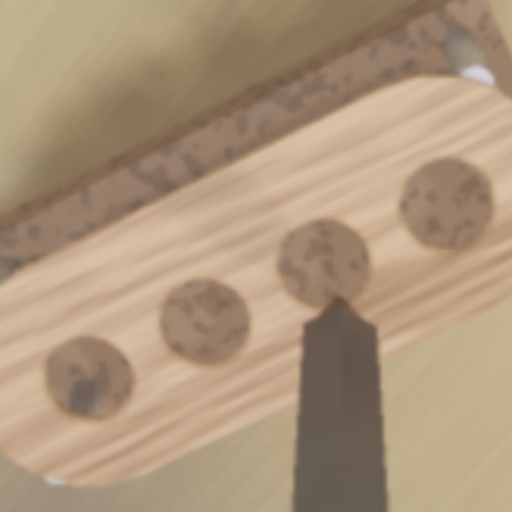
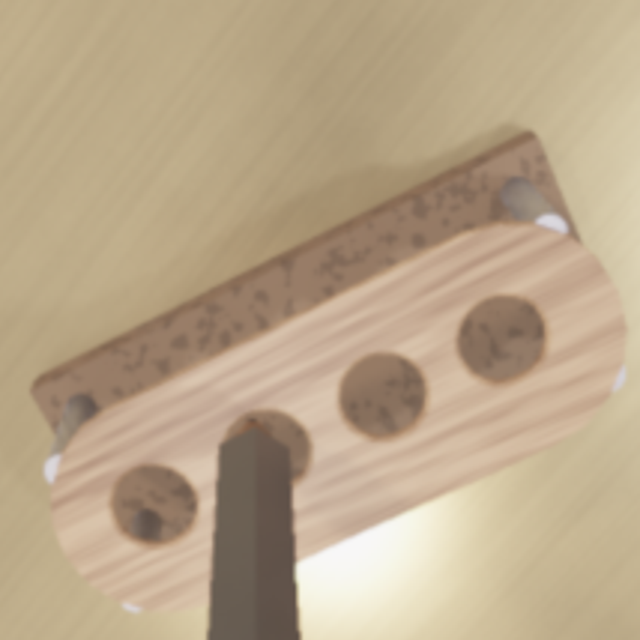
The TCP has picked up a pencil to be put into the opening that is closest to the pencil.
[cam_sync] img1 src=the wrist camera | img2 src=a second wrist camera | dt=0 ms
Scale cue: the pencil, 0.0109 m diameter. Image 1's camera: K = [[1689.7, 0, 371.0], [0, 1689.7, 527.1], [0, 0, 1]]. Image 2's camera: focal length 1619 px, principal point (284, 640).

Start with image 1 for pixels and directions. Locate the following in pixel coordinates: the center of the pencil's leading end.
(339, 299)

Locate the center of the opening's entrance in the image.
(323, 265)

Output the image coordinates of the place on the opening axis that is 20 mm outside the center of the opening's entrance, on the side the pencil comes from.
(322, 313)

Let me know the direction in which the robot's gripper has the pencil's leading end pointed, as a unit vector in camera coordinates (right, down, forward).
[-0.02, -0.44, 0.90]

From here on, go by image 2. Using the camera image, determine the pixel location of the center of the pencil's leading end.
(253, 421)

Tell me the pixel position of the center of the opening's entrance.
(267, 453)

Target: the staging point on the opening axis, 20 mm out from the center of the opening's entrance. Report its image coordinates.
(268, 503)

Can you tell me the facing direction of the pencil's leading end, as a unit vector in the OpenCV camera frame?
[-0.02, -0.44, 0.90]

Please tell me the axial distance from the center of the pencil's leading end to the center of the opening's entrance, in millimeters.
0.2

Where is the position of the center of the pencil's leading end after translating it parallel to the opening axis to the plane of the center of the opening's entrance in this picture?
(253, 421)

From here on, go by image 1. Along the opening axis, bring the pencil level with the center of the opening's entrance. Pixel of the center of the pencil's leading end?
(339, 299)

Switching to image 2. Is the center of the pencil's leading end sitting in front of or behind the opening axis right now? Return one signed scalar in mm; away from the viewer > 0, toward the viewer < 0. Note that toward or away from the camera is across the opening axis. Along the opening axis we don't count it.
-4.8

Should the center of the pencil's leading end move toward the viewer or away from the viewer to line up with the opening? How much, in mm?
4.8 mm away

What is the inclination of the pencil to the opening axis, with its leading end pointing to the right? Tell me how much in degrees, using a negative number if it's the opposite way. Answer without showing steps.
0
